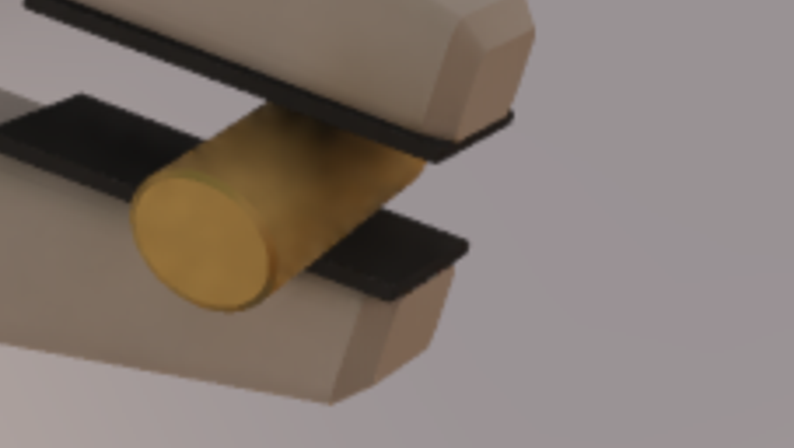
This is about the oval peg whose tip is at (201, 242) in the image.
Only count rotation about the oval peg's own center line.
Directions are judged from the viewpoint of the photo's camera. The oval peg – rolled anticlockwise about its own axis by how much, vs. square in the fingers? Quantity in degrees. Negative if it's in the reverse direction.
-21
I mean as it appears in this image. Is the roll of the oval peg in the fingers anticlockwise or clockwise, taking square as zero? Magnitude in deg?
21° clockwise
